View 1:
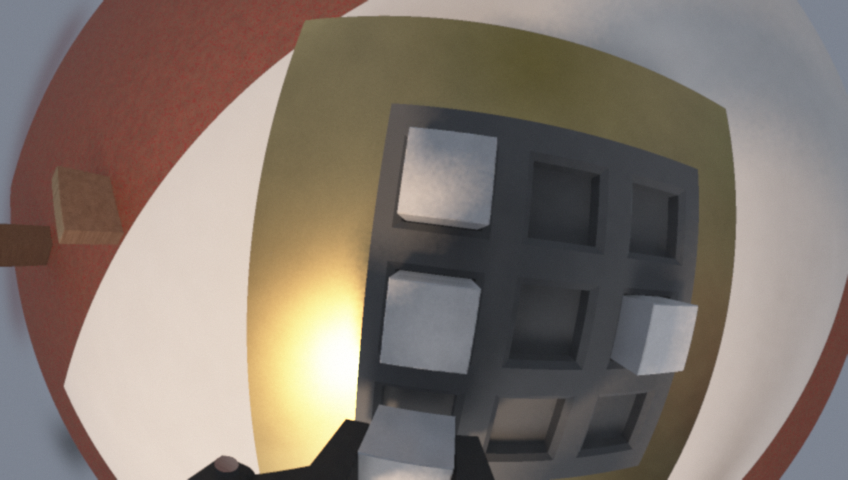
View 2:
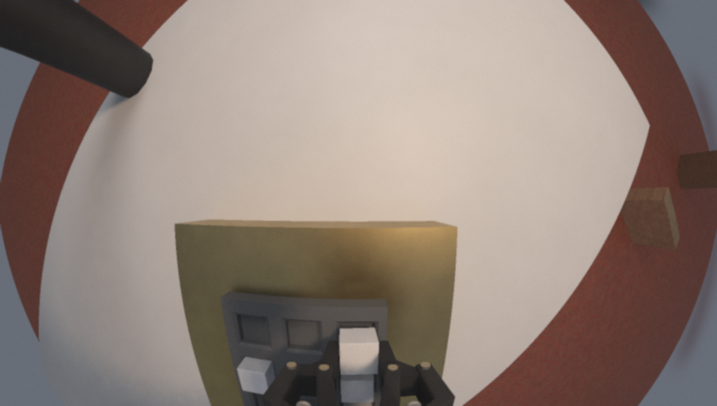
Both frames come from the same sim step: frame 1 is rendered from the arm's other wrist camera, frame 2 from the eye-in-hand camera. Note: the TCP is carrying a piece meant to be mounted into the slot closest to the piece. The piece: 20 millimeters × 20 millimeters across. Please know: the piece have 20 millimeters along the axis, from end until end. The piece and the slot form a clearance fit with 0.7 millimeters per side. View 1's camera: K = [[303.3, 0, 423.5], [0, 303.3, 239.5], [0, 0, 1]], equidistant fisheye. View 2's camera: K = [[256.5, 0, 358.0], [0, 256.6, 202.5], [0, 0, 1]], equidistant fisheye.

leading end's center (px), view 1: (412, 438)
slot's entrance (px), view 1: (414, 424)
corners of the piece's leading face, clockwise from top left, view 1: (379, 403), (455, 416), (443, 466), (375, 455)
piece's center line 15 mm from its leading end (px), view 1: (404, 475)
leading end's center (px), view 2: (357, 342)
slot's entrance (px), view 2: (357, 339)
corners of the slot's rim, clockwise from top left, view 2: (339, 324), (375, 324), (374, 353), (340, 353)
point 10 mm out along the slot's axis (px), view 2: (357, 347)
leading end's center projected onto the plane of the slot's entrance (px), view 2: (357, 338)
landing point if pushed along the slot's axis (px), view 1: (414, 427)
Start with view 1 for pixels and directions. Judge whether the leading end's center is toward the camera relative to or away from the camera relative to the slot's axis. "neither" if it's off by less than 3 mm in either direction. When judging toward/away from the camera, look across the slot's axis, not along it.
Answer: neither
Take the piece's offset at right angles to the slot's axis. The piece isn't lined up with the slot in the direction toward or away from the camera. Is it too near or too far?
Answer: Too far
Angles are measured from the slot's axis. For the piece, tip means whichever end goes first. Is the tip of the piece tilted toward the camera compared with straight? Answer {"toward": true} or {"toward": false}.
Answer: {"toward": true}
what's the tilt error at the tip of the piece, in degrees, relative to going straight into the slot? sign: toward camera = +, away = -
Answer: +4°
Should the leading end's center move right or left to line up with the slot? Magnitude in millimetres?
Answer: 0.0 mm
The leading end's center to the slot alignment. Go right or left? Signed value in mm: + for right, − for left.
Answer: 0.0
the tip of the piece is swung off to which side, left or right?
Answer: right
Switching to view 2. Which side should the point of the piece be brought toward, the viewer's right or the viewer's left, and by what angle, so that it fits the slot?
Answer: The viewer's right, 3°
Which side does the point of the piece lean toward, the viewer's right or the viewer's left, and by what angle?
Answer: The viewer's left, 3°
